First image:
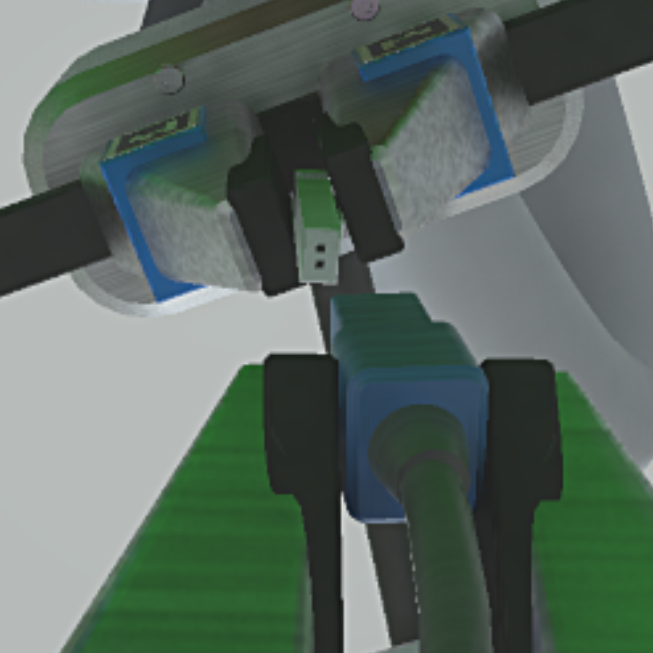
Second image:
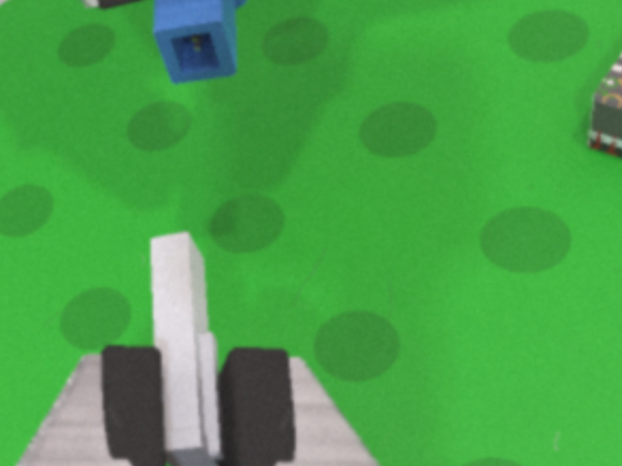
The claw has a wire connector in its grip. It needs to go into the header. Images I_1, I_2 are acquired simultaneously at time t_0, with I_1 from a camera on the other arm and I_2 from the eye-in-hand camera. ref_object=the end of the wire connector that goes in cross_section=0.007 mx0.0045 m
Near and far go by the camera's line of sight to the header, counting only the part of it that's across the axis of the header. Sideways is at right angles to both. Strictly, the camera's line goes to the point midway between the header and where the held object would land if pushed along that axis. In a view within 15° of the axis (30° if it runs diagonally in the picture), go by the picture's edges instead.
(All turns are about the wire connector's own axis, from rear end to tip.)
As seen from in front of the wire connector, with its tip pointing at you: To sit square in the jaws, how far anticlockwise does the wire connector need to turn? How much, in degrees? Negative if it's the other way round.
23
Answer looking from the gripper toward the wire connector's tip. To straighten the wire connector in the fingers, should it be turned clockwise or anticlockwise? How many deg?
clockwise, 23°
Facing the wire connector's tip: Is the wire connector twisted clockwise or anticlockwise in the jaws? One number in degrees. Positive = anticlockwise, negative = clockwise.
-23
